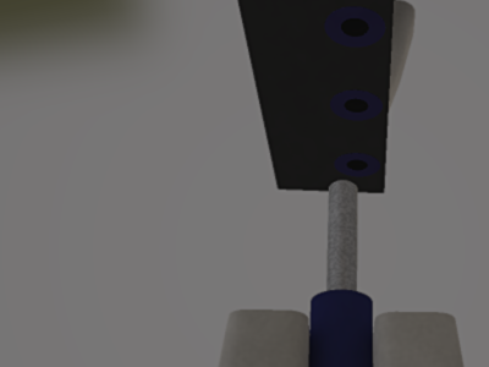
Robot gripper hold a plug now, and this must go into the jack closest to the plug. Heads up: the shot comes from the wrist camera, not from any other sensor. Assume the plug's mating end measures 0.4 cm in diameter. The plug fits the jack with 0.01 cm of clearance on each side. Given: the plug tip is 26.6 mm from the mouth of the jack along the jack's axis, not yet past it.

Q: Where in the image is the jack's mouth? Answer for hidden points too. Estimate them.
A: (354,27)

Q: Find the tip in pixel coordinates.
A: (343,185)

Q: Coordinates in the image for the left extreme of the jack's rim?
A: (340,26)

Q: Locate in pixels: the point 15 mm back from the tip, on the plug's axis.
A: (341,281)

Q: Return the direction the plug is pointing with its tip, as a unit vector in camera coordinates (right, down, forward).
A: [0.02, -0.88, 0.48]

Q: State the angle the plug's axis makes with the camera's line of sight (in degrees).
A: 57

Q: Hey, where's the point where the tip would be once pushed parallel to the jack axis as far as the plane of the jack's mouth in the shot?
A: (353,33)

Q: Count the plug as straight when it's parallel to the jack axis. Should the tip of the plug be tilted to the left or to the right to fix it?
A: The tip should be tilted to the right.

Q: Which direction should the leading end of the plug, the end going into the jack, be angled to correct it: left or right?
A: right

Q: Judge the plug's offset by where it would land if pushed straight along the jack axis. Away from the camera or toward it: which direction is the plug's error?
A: Away from the camera.

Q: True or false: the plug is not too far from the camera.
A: False

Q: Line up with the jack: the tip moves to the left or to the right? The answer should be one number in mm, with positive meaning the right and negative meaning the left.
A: 0.2

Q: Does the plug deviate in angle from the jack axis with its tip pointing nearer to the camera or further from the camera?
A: Further

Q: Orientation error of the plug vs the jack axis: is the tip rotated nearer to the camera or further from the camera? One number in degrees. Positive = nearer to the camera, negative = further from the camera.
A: -5
